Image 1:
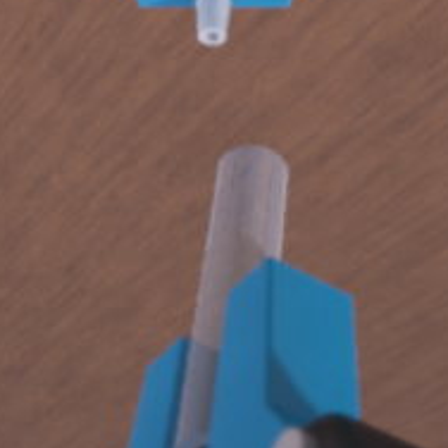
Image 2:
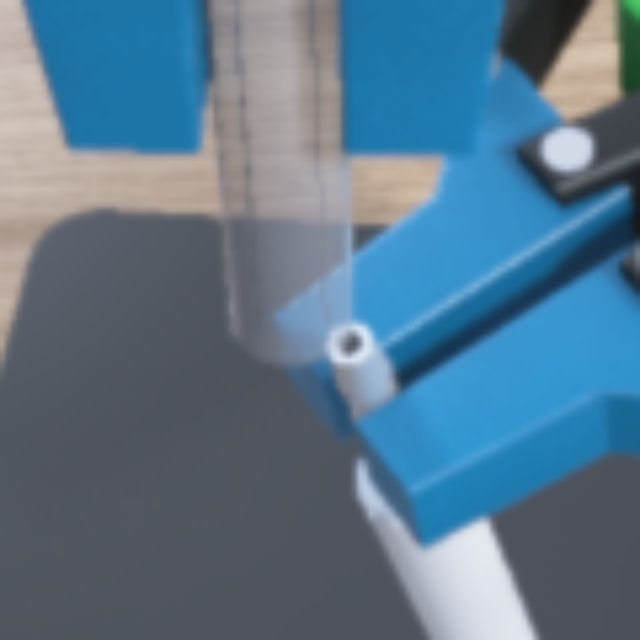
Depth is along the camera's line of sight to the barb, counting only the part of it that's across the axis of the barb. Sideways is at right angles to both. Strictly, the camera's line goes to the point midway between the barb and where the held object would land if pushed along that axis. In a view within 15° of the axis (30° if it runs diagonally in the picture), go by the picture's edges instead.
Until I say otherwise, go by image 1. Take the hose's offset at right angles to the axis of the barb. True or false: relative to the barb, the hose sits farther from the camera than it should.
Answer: True

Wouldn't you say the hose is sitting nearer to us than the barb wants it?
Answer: No

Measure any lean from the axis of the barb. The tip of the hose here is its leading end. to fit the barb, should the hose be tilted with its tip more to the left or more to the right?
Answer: left

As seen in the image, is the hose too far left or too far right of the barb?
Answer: Too far right

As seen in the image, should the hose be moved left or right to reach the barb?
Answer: Left

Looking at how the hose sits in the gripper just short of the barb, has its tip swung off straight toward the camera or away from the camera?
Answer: Its tip has swung 15° away from the camera.
